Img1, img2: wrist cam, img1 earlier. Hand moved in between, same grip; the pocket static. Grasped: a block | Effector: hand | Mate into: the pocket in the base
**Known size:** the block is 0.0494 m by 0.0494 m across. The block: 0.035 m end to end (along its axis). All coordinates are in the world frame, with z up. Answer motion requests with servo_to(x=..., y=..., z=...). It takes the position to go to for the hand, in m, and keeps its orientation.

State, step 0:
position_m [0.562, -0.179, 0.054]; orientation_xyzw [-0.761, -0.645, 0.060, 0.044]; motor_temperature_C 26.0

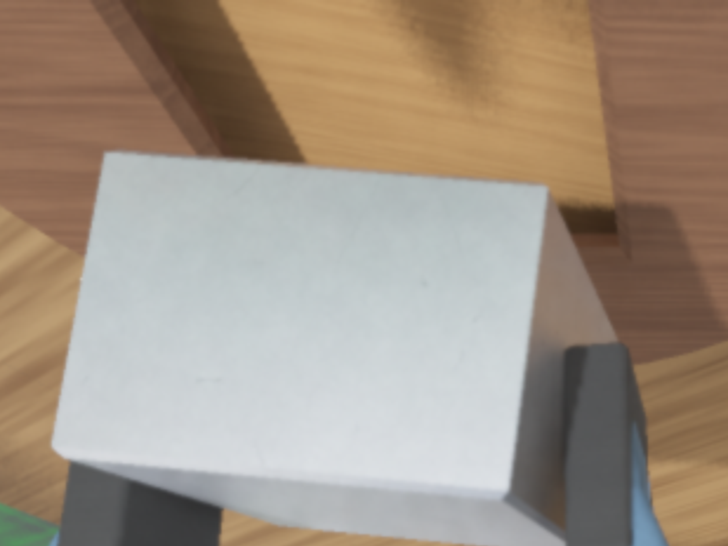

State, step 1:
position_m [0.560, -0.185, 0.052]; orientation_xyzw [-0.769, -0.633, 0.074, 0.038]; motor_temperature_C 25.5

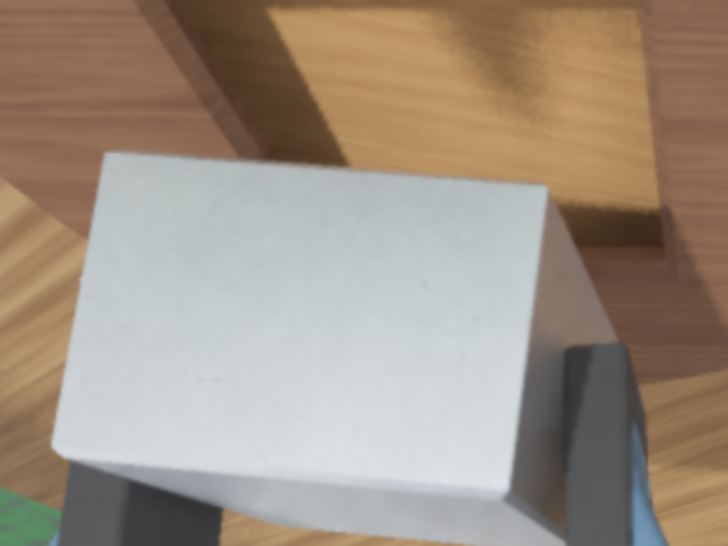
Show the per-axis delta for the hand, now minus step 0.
[-0.002, -0.006, -0.002]

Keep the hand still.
servo_to(x=0.560, y=-0.185, z=0.052)
